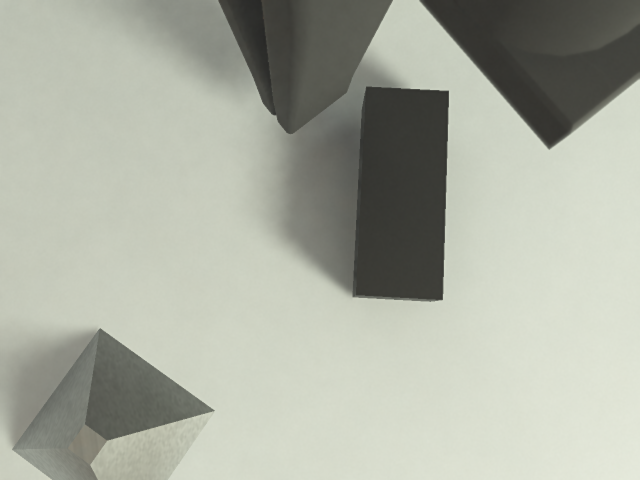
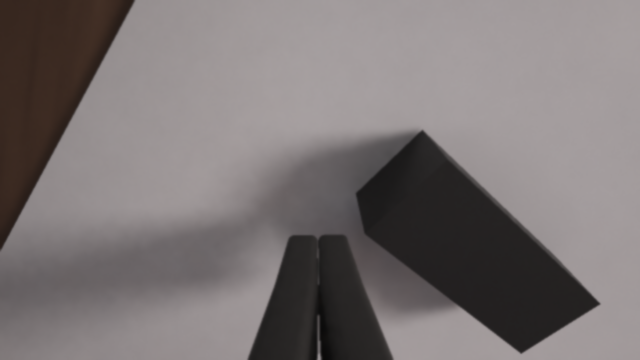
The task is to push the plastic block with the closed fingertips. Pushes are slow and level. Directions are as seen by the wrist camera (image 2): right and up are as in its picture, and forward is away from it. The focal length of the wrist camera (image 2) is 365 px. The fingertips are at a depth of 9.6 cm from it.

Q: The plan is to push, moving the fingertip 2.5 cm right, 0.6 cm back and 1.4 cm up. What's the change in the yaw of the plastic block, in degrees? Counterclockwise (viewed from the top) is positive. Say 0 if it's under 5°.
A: -29
